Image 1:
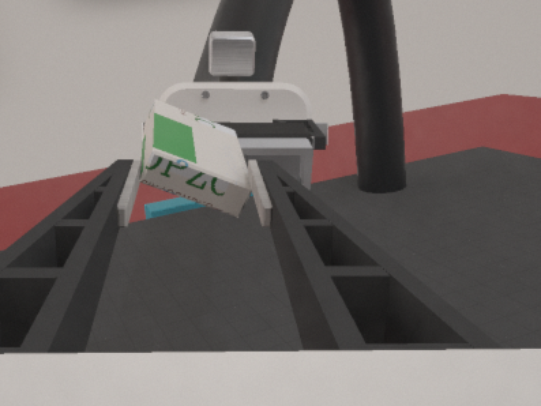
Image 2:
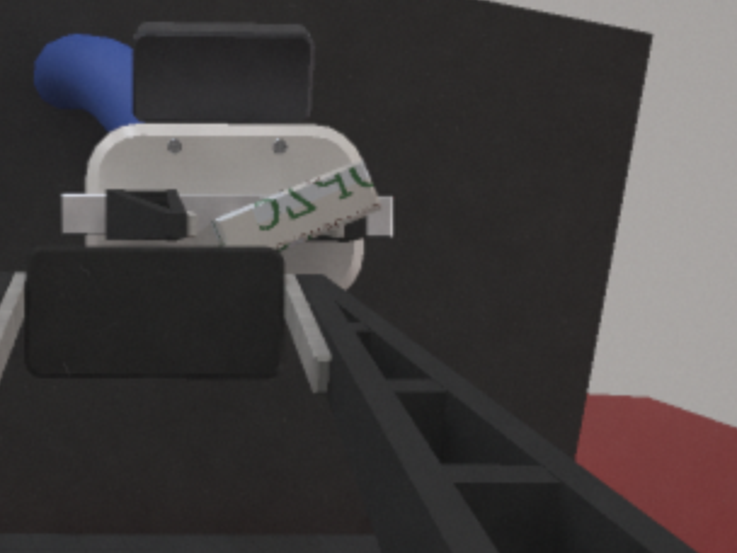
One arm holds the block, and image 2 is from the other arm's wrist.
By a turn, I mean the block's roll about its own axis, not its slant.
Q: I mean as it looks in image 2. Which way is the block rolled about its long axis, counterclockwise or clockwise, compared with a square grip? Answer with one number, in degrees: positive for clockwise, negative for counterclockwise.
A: -23
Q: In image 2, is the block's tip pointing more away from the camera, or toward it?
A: toward
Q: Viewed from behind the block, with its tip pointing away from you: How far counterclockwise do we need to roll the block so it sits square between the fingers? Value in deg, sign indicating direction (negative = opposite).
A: 23
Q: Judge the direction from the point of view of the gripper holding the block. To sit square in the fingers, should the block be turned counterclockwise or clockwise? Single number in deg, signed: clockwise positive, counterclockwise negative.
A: -23
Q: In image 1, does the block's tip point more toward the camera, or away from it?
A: away
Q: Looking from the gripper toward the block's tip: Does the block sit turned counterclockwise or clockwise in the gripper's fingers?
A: clockwise
